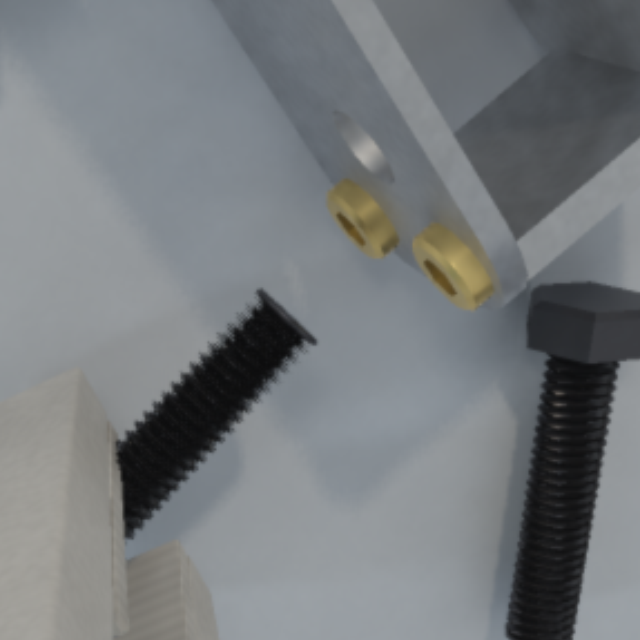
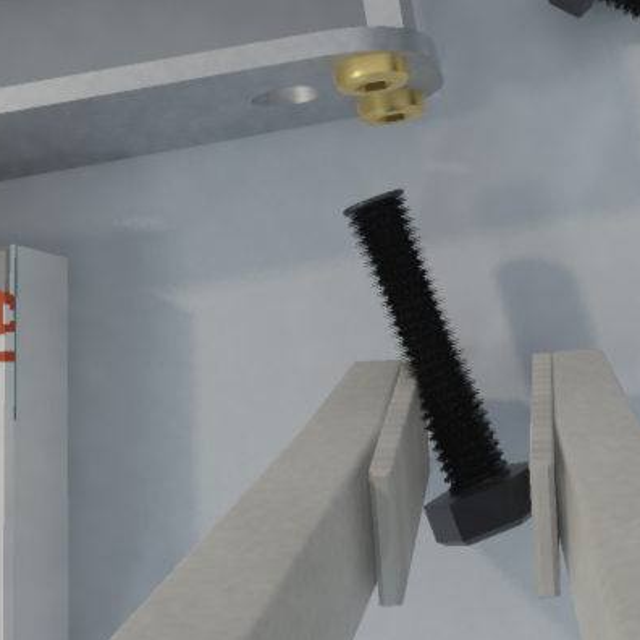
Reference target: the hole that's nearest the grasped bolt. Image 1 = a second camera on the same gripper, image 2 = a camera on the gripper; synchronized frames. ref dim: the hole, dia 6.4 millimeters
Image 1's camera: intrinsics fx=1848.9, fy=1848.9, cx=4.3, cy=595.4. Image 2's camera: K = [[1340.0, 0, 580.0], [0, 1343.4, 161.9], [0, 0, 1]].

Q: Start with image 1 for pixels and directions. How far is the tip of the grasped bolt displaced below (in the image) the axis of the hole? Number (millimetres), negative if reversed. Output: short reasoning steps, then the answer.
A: Tip at [289, 314], hole at [363, 147]
Gap along the axis ≈ 10.8 mm
Pushed straight in, it lands at [407, 214]
Its miss has a component of 80.0 px down in the image
Scale that way ≈ 14.37 px/mm
Offset = 80.0 / 14.37 = 5.6 mm
So: 5.6
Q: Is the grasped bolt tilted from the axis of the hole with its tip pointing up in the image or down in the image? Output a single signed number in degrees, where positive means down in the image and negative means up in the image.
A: -7
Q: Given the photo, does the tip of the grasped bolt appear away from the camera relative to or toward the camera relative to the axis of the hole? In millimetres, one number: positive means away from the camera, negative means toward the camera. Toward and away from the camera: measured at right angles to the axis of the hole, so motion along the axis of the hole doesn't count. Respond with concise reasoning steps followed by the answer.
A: Image 1: tip at [289, 314], hole at [363, 147]
Image 2: tip at [372, 199], hole at [287, 96]
Let g be the gap along the axis, d the offset away from image 1's camera, and s the offset downward in image 1
s ≈ 5.6 mm
In image 1 it looks 11.0 mm out along the axis: 0.97 g + 0.23 d - 0.01 s = 11.0
In image 2 it looks 6.0 mm across the axis (right is positive): 0.6 d + 0.8 s = 6.0
Solving: g = 10.8 mm, d = 2.5 mm
So: 2.5
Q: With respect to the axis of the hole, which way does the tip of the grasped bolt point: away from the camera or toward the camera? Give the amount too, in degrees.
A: Toward, 10°
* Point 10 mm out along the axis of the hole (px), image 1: [251, 242]
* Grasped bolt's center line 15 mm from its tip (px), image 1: [145, 468]
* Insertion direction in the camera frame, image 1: [0.76, -0.64, -0.06]
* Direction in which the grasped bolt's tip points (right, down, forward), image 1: [0.66, -0.71, -0.23]
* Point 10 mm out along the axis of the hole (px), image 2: [304, 204]
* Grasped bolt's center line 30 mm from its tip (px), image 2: [493, 517]
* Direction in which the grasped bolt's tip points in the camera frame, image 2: [-0.36, -0.93, 0.05]
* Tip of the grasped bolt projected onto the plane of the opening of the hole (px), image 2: [353, 83]
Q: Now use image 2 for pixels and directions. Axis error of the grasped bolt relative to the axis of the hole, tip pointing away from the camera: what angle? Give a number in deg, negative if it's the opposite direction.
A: -4
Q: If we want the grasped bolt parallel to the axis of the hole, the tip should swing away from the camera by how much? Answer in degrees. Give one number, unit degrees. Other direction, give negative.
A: 4
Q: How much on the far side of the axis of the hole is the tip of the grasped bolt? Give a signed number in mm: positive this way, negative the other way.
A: -1.2
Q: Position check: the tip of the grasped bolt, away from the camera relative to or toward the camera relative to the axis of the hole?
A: Toward
